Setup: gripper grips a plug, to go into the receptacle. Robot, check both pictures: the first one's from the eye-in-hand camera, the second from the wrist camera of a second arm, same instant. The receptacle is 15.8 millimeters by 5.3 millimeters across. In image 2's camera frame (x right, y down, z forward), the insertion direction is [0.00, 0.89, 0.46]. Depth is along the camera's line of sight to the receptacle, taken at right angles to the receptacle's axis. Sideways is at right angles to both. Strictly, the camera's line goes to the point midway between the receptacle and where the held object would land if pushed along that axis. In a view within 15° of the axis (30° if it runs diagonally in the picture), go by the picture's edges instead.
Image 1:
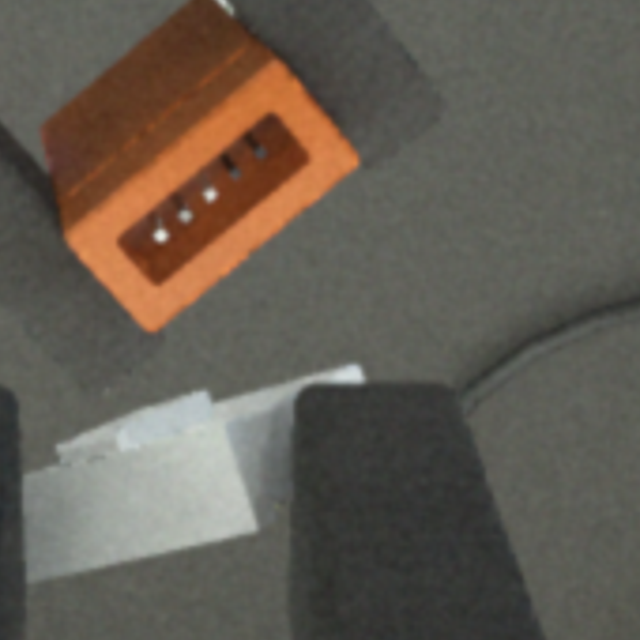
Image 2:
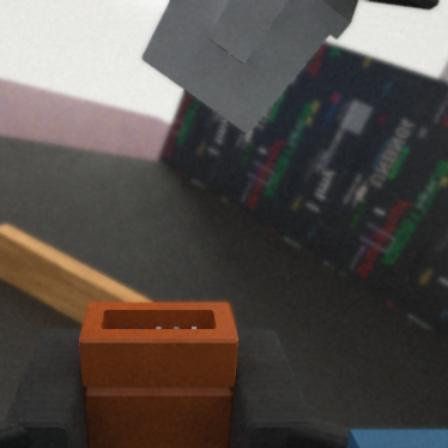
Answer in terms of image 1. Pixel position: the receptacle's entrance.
(213, 200)
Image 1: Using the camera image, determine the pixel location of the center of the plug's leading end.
(264, 432)
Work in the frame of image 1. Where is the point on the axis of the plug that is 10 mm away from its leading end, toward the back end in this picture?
(177, 476)
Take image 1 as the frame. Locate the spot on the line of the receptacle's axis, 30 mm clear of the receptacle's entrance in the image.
(292, 337)
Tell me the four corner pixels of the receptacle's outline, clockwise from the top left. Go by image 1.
(112, 240), (272, 108), (314, 159), (156, 289)
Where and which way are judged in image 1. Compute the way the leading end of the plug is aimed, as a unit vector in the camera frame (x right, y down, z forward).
[0.55, -0.14, 0.83]
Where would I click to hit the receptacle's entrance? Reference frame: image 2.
(158, 319)
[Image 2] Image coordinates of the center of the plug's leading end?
(200, 88)
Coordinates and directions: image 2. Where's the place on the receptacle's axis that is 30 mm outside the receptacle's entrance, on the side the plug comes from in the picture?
(158, 93)
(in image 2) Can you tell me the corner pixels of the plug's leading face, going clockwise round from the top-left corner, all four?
(154, 40), (257, 115), (247, 136), (138, 59)
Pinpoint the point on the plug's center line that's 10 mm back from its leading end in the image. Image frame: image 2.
(246, 17)
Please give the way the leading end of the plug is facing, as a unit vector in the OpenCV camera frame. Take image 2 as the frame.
[-0.42, 0.45, 0.78]
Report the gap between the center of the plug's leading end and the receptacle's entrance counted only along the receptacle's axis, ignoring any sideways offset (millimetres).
30
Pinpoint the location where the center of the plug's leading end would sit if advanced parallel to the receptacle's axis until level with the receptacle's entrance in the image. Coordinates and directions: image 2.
(193, 306)
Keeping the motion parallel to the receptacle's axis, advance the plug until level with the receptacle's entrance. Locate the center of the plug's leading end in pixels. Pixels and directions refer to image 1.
(192, 275)
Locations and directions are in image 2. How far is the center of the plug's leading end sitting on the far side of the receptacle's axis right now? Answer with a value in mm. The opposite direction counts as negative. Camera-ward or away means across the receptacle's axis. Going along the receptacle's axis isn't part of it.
+4
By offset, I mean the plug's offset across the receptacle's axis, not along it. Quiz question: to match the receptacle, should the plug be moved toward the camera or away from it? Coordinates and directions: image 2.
Toward it
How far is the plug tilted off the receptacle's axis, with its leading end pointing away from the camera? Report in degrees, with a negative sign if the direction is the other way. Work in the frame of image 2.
+31.4
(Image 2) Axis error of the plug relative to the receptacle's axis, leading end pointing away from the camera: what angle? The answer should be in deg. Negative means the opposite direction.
+31.4
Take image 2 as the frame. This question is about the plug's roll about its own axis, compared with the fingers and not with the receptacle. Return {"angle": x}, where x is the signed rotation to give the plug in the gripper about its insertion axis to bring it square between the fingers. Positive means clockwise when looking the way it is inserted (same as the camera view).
{"angle": 21.6}
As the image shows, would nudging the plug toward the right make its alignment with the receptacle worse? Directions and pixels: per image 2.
Yes
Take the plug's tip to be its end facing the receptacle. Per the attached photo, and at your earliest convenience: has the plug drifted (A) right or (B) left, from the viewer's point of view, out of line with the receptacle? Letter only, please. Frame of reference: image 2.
A
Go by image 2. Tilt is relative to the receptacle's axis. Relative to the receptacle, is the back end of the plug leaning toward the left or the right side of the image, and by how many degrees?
Toward the right side, 26.2 degrees
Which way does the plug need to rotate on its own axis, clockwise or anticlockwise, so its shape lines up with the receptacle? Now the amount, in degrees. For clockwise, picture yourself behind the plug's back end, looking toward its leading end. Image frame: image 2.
15.7 degrees anticlockwise
